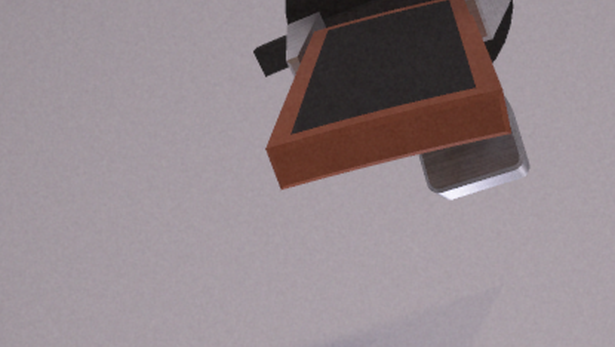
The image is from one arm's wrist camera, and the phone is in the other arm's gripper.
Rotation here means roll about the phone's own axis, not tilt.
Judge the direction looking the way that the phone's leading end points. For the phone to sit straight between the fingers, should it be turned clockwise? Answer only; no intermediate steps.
Yes
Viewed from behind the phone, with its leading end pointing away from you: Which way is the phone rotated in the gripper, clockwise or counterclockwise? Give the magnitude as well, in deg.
7° counterclockwise
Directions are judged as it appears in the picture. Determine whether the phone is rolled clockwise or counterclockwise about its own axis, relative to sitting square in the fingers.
Clockwise
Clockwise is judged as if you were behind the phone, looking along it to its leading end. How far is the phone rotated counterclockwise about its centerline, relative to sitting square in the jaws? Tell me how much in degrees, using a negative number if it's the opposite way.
7
